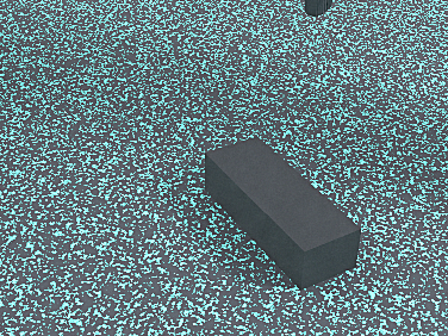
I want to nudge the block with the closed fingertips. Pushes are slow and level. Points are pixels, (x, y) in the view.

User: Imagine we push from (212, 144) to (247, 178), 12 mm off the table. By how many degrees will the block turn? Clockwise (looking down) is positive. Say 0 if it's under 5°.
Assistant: 0
